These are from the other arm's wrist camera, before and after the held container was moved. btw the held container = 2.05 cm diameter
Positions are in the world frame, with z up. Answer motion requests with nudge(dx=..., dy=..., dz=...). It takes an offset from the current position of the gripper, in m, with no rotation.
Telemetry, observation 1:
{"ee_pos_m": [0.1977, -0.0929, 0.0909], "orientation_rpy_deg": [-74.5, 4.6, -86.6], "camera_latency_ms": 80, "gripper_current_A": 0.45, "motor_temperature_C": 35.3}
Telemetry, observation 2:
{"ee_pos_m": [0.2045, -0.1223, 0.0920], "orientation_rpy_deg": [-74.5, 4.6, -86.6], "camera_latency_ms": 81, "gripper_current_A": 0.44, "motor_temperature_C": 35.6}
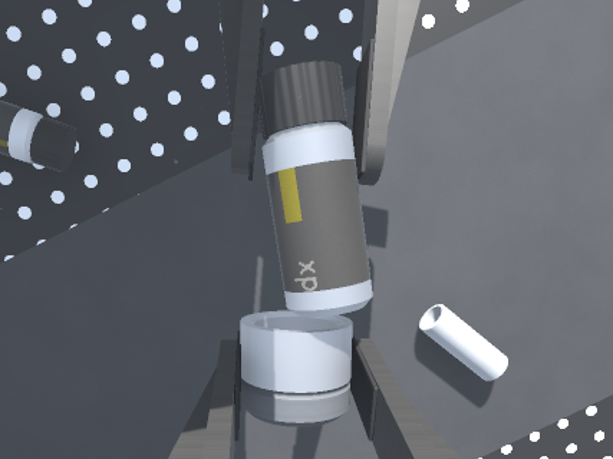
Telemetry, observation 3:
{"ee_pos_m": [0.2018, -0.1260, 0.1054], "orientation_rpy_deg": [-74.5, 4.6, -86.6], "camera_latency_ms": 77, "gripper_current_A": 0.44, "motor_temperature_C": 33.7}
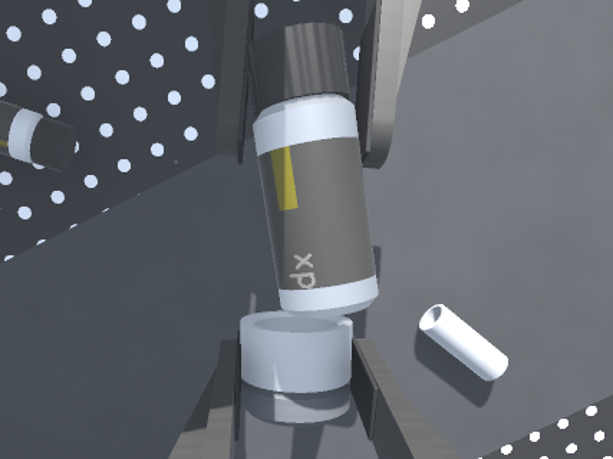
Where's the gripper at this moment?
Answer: [0.2018, -0.1260, 0.1054]

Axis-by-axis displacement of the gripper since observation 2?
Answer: [-0.0027, -0.0037, 0.0134]

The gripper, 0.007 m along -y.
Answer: nudge(dx=0.0000, dy=-0.0070, dz=0.0000)
